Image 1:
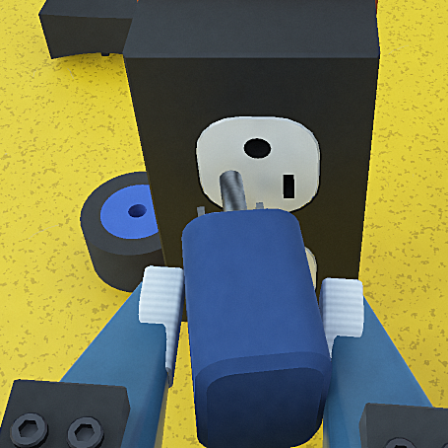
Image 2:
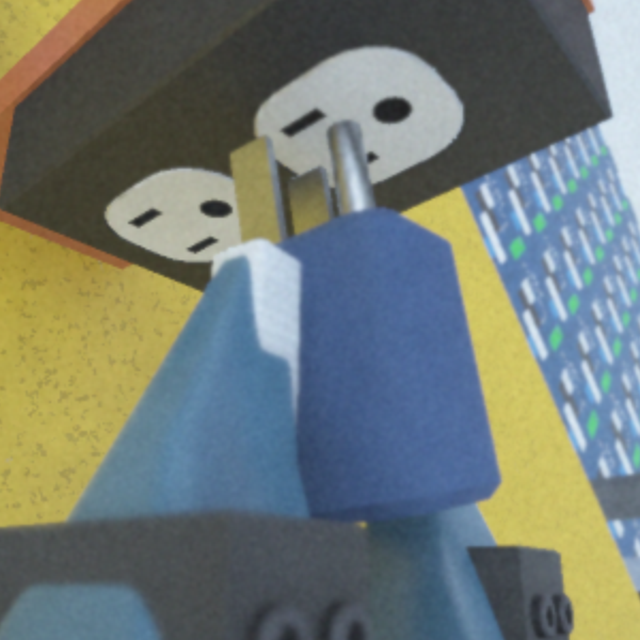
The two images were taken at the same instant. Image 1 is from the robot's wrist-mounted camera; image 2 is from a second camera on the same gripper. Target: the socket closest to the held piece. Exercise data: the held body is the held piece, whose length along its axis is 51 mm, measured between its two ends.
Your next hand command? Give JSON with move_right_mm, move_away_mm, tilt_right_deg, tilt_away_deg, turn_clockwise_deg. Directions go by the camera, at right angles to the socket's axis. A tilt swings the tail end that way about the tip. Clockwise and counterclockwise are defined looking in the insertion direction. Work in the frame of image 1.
{"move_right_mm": 5.5, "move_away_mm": -5.2, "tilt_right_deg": -11, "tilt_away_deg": 1, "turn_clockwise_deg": -4}
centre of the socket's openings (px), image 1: (258, 169)
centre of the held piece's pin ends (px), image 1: (229, 196)
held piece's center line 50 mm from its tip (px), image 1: (262, 409)
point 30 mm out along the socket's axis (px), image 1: (250, 282)
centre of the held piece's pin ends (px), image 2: (308, 144)
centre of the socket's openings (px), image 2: (358, 129)
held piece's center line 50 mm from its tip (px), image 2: (368, 511)
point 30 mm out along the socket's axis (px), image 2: (371, 319)
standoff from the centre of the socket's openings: 4 mm
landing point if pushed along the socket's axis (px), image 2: (307, 122)
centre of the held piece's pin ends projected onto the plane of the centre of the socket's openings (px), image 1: (231, 184)
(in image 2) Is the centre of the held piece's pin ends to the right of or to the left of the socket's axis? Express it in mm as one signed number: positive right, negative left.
-7
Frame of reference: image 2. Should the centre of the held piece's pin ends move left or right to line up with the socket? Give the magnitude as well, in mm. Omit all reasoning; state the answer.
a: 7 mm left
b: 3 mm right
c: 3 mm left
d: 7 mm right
d
